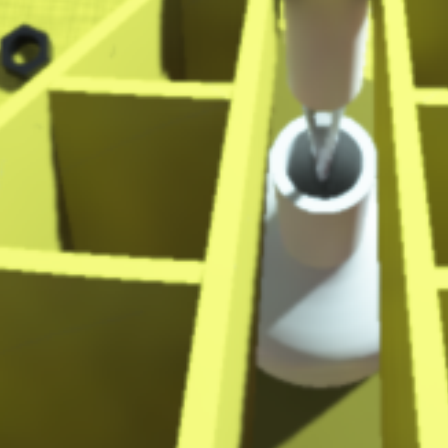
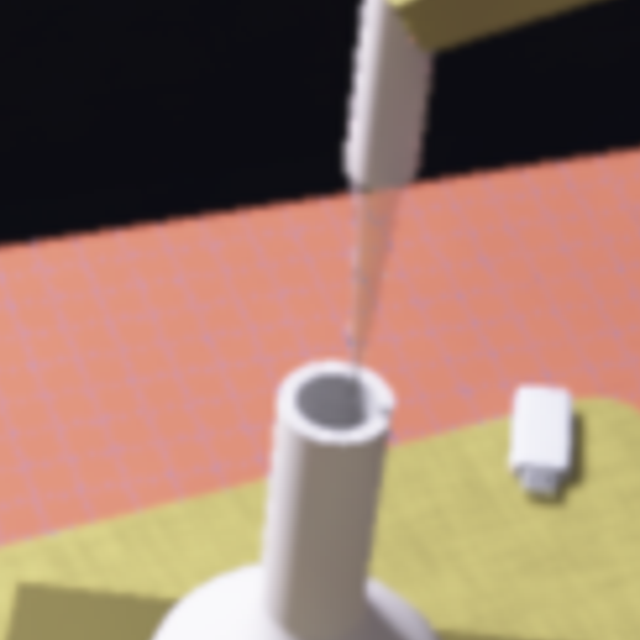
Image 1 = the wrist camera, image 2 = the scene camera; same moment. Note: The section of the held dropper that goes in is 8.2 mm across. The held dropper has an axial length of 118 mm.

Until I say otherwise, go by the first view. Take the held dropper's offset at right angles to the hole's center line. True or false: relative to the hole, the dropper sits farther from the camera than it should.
False
